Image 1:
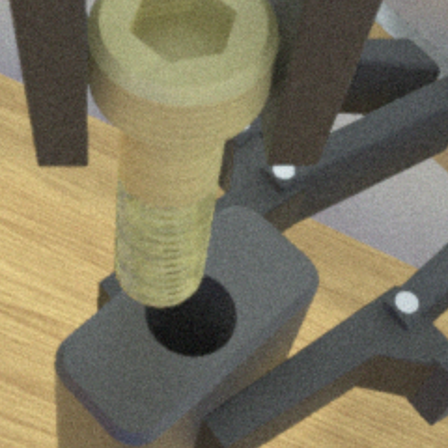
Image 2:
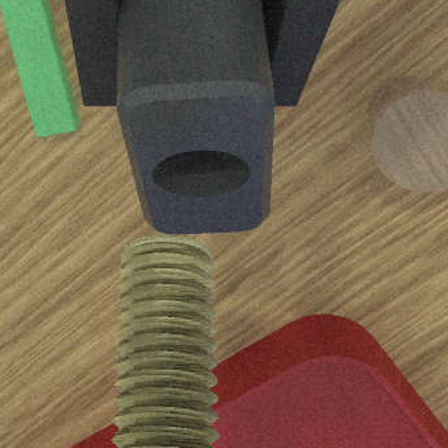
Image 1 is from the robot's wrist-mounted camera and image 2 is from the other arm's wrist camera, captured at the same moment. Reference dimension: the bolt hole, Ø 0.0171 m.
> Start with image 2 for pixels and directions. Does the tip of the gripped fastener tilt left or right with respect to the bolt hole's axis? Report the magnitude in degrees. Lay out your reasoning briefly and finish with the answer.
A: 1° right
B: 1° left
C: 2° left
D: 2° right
Tip at (167, 252)
20 mm back along its center line: (166, 375)
If it were straight, that would be at (171, 375)
The difference has a component of 5.2 px left
At about 6.51 px/mm, that's 5.2 / 6.51 = 0.8 mm
Its back end leans asin(0.8 / 20) = 2° that way, so its tip points right
Final answer: D
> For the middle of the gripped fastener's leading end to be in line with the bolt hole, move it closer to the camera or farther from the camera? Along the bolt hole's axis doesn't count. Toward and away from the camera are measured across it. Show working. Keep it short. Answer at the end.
Image 2: tip at (167, 252), bolt hole at (201, 174)
Image 1: tip at (158, 268), bolt hole at (190, 313)
Let g be the gap along the axis, d the offset away from image 2's camera, and s the offset to the right in image 2
s ≈ -6.5 mm
In image 2 it looks 12.8 mm out along the axis: 0.88 g + 0.47 d + 0.01 s = 12.8
In image 1 it looks 6.2 mm out along the axis: 0.41 g - 0.74 d - 0.53 s = 6.2
Solving: g = 12.8 mm, d = 3.4 mm
Final answer: closer
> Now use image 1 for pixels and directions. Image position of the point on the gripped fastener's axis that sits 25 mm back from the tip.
(165, 194)
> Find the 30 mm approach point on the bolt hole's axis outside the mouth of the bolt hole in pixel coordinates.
(207, 238)
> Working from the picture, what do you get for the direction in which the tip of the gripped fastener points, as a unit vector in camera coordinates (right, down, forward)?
[0.04, 0.59, 0.81]
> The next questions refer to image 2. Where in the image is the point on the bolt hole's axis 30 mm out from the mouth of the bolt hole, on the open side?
(212, 350)
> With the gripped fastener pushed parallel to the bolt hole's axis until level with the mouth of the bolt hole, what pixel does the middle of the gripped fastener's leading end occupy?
(164, 185)
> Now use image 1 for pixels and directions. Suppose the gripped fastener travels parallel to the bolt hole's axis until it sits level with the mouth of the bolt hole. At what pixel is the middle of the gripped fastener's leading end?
(153, 298)
